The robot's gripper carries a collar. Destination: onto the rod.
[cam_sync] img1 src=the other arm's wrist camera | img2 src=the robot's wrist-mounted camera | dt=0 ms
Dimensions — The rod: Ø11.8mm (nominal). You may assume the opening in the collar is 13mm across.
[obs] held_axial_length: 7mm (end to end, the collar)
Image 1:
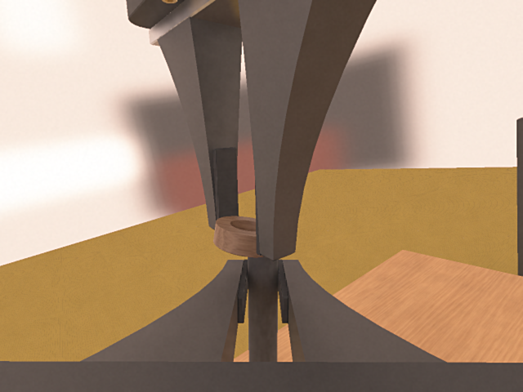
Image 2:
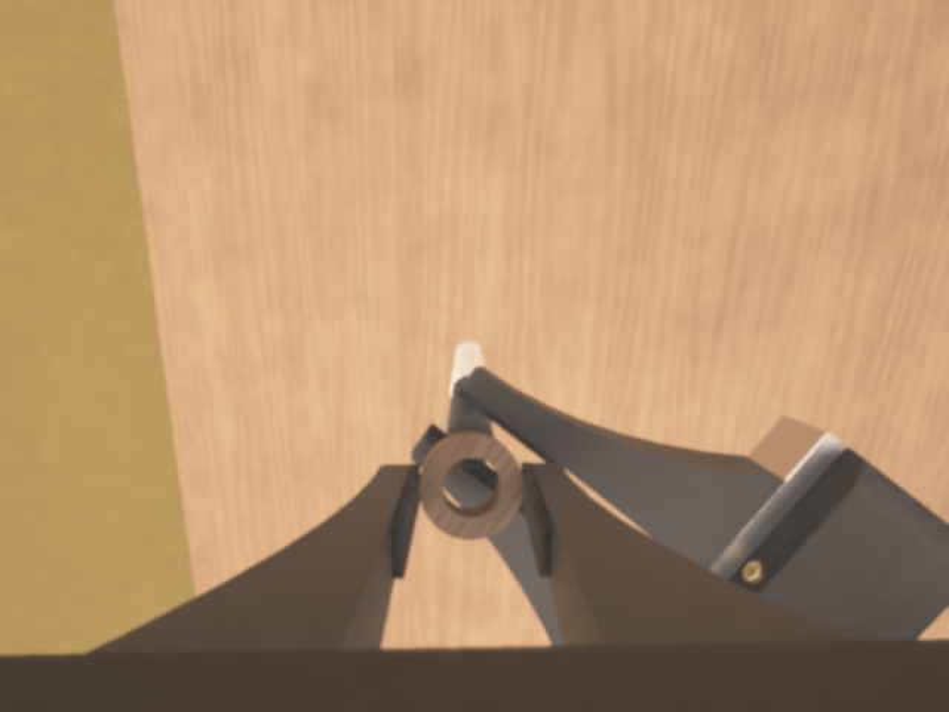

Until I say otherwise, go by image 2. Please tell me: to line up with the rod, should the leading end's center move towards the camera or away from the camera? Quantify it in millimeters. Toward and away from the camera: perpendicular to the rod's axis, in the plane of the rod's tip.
7.9 mm towards

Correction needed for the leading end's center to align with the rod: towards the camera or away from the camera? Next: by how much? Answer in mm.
7.9 mm towards

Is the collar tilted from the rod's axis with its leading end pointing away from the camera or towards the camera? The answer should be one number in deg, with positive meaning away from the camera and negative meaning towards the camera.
+9

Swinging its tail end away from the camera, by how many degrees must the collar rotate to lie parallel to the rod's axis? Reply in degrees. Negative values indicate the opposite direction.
+9

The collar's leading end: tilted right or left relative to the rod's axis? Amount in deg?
4 degrees left

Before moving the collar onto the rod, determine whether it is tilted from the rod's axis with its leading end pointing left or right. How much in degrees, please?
4 degrees left
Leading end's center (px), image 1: (245, 244)
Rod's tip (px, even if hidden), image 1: (262, 244)
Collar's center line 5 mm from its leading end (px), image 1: (247, 231)
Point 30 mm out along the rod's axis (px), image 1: (262, 164)
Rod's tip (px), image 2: (469, 444)
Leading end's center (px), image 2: (469, 480)
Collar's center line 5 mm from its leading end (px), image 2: (471, 485)
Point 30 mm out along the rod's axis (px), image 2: (470, 497)
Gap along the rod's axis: 1.9 mm
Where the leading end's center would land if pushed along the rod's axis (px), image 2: (469, 477)
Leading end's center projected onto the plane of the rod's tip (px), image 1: (245, 249)

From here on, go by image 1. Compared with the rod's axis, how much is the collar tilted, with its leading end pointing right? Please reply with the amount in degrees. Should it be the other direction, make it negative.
-9

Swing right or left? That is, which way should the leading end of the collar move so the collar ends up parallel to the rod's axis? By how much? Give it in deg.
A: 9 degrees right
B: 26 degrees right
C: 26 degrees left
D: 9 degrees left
A

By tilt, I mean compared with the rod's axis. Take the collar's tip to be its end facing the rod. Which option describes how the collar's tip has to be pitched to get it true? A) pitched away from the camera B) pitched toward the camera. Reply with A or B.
A
